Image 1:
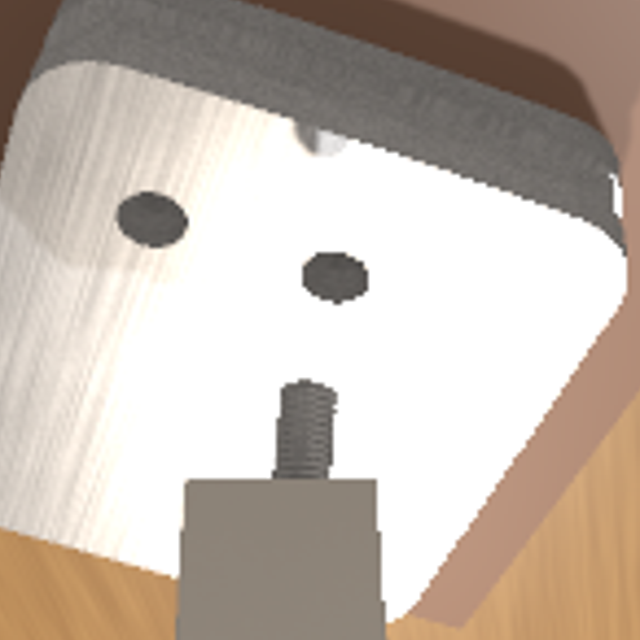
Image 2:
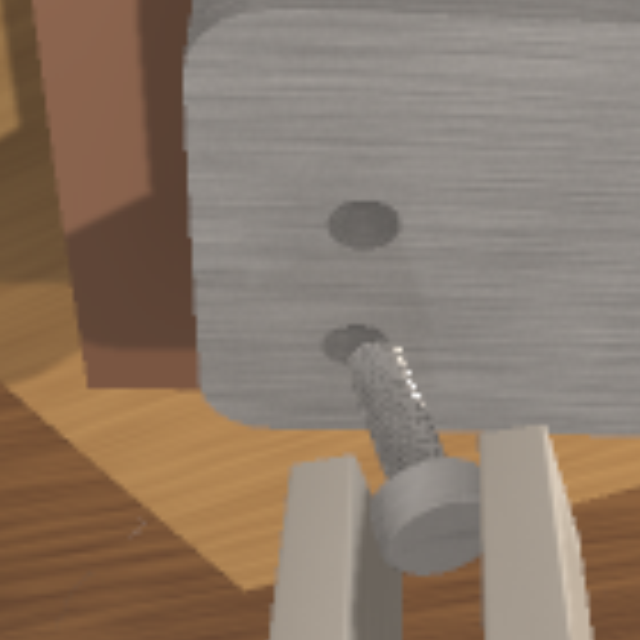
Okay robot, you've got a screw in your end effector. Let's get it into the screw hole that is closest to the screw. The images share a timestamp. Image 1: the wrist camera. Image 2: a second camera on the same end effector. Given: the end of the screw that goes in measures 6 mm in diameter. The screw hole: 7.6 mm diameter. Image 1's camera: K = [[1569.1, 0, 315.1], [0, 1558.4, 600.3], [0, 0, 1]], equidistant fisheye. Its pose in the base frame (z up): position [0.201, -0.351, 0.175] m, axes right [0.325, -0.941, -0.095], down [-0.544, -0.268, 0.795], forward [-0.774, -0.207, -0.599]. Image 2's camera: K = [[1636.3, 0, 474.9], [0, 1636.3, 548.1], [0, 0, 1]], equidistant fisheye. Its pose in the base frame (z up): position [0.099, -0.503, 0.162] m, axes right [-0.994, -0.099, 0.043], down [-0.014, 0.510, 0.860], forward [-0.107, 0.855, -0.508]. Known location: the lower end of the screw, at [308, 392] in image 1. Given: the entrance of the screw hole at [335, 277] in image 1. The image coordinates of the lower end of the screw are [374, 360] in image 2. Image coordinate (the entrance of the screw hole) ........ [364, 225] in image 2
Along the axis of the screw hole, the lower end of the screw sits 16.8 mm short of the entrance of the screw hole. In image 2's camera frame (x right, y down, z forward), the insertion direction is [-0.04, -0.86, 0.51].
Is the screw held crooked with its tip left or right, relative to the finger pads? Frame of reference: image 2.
left
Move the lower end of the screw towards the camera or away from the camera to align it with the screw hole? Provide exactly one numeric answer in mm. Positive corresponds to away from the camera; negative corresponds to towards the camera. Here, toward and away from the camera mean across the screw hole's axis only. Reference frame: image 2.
-1
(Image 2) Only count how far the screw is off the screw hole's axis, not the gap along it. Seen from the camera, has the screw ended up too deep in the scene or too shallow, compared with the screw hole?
Too deep
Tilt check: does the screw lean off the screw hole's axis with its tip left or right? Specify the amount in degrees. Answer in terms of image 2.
16° left
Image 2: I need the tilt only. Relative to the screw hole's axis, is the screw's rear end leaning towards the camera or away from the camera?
towards
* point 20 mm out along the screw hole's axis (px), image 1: [317, 411]
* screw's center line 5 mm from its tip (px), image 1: [305, 437]
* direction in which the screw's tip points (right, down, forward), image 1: [0.07, -0.93, 0.35]
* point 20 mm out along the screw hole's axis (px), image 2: [364, 381]
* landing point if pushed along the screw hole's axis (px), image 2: [373, 231]
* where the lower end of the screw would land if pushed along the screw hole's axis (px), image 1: [324, 281]
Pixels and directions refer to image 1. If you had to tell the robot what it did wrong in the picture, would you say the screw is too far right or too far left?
I'd say it's too far left.
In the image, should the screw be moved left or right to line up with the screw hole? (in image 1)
Right
